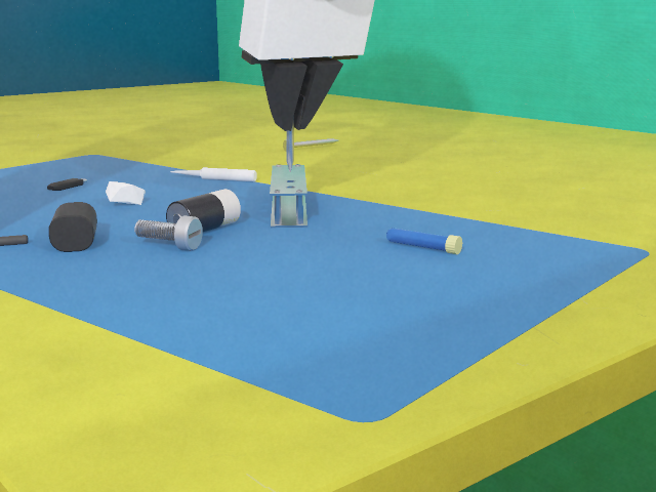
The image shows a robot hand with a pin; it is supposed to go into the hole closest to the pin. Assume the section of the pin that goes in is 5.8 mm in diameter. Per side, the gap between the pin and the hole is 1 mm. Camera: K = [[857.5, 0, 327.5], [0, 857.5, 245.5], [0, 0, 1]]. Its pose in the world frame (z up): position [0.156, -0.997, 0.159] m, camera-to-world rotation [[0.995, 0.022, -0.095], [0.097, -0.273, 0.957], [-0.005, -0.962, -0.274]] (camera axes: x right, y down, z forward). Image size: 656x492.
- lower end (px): (290, 172)
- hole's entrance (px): (290, 181)
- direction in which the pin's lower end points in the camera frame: [-0.01, 0.96, 0.30]
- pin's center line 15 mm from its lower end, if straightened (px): (289, 152)
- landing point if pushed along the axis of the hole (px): (290, 182)
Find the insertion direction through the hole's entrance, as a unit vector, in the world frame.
[0.00, 0.00, -1.00]
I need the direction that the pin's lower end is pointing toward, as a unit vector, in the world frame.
[-0.02, 0.02, -1.00]
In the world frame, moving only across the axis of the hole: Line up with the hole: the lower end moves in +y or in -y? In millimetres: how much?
Can't tell exactly from this view: probably between 6.0 mm -y and 8.0 mm +y. A closer look or another angle would help.
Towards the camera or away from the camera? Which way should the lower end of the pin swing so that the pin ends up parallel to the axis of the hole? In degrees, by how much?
Hard to tell from this view: somewhere between 25 degrees towards and 7 degrees away. A closer look or another angle would help.
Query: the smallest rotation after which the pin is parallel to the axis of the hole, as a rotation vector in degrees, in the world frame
[-1, -1, 0]
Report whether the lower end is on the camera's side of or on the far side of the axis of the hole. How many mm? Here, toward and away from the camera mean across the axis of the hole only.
Hard to tell from this view: somewhere between 12.0 mm to the camera's side and 5.0 mm to the far side. A closer look or another angle would help.
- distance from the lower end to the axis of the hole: 5.3 mm
